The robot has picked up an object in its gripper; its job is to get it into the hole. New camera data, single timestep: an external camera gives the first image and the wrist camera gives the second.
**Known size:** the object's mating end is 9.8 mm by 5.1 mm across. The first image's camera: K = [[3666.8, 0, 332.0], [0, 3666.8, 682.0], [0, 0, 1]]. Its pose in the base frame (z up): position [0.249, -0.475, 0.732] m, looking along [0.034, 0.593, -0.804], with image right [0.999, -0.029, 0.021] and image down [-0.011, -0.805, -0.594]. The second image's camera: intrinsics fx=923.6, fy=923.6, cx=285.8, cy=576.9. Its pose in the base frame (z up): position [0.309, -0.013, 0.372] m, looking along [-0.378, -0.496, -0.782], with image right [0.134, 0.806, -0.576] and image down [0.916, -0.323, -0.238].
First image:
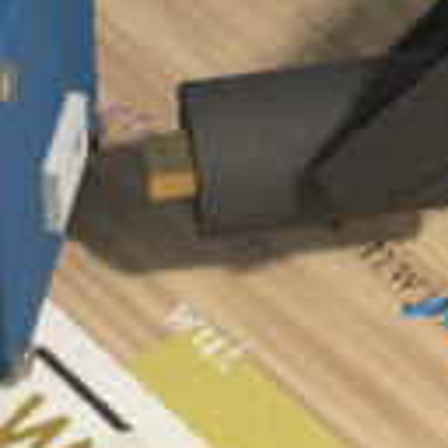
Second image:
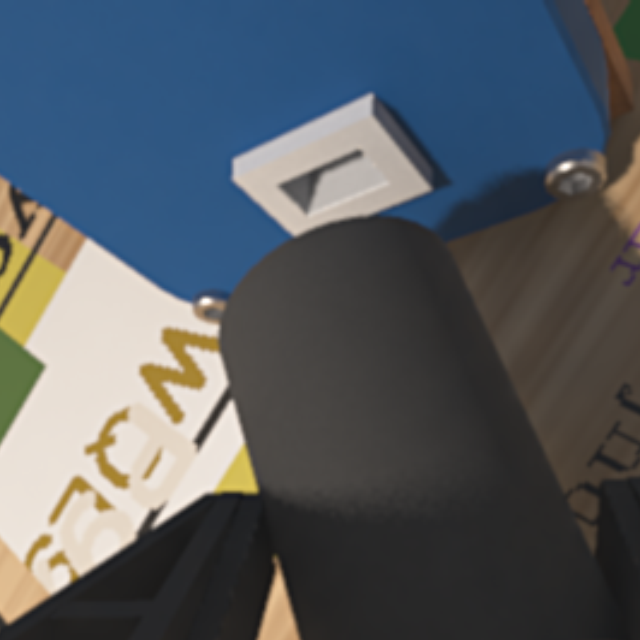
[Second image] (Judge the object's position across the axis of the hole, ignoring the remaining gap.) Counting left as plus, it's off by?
1 mm
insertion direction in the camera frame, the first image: [-0.98, -0.16, 0.09]
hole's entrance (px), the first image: (73, 163)
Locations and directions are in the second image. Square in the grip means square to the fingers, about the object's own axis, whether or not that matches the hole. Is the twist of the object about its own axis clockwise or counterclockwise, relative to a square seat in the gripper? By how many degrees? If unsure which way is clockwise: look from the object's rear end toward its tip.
28° counterclockwise
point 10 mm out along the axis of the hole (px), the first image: (132, 172)
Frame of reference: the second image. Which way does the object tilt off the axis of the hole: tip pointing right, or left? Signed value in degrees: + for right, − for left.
-16
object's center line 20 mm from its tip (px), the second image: (371, 409)
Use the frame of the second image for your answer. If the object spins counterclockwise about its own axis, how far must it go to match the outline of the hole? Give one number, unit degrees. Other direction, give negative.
0
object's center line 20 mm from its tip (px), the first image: (266, 151)
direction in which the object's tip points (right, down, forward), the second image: [-0.24, -0.85, 0.47]
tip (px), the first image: (146, 167)
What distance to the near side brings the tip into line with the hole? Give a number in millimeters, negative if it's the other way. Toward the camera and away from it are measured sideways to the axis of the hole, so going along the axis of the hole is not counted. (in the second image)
-1
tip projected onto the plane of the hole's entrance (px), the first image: (73, 155)
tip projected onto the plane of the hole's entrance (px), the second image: (324, 175)
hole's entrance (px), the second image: (332, 184)
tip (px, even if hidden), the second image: (320, 270)
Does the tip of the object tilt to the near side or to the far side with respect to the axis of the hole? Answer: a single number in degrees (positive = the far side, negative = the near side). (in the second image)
13
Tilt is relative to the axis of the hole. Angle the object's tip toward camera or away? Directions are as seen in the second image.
toward
